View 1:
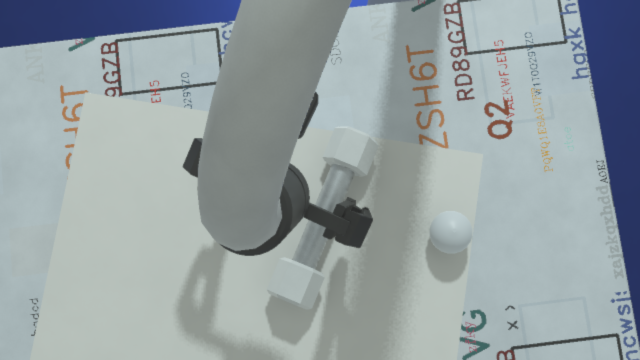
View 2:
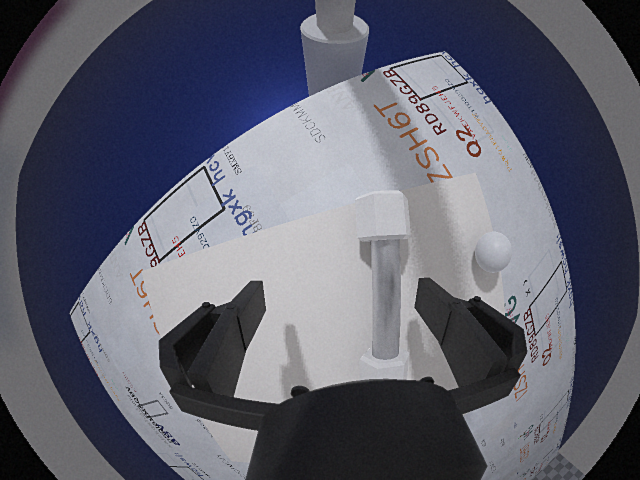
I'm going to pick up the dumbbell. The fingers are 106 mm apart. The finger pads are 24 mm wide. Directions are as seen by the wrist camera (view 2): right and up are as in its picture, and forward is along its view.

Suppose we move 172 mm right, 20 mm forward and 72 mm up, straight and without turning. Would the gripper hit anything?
Yes.
